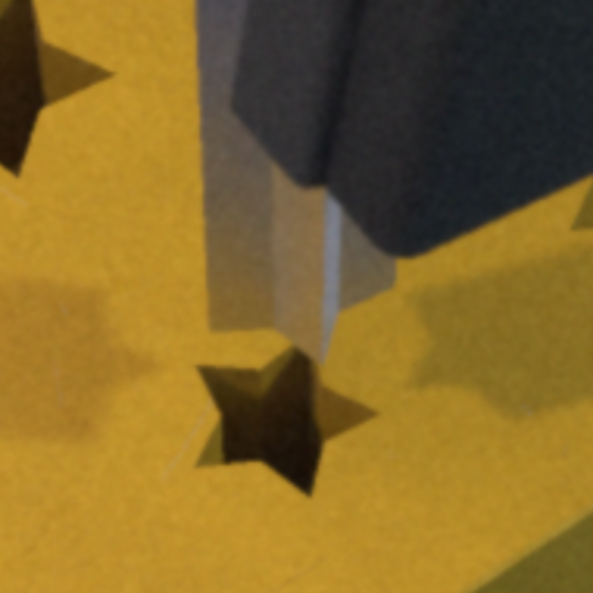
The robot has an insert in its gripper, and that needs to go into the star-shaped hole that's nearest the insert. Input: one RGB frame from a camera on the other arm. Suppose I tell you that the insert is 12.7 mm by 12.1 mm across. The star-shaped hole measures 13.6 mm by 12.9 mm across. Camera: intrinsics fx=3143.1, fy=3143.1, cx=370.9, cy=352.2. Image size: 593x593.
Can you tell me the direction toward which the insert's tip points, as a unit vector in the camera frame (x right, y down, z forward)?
[-0.02, 0.54, 0.84]

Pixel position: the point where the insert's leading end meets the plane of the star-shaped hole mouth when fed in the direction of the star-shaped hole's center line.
[294, 395]

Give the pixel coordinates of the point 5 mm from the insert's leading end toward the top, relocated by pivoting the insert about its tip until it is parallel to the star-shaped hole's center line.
[293, 243]

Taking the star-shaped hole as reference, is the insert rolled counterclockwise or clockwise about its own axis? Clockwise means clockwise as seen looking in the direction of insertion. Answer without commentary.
clockwise

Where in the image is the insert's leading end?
[293, 287]

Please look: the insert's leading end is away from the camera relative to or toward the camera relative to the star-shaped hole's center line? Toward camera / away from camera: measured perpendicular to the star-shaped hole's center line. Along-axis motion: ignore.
away

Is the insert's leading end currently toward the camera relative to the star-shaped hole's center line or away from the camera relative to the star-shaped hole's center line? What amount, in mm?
away, 1.5 mm

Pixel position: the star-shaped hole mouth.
[277, 414]

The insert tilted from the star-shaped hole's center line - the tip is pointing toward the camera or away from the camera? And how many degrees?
away, 0.7°

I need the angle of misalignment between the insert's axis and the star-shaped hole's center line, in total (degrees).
0.8°
